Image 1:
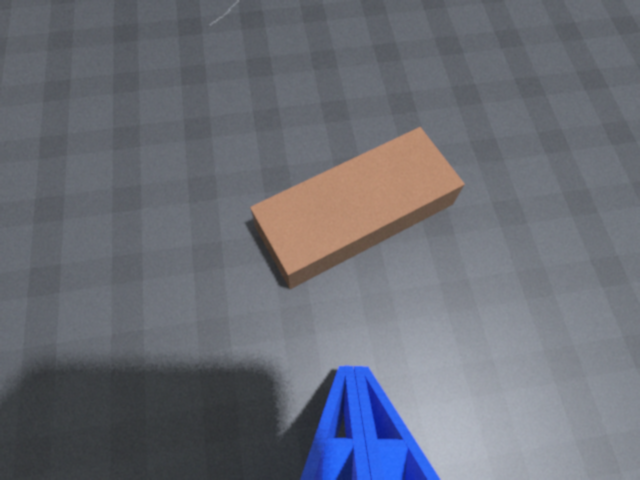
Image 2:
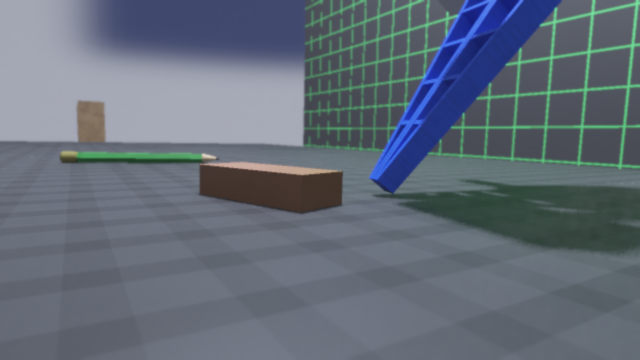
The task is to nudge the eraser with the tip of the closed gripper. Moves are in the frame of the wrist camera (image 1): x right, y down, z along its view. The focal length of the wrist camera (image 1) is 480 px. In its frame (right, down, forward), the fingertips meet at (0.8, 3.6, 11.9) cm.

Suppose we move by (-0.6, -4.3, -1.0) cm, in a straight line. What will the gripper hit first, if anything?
Nothing

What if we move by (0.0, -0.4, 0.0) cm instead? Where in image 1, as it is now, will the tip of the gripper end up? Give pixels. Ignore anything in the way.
(352, 367)

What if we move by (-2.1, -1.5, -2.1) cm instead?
(258, 342)
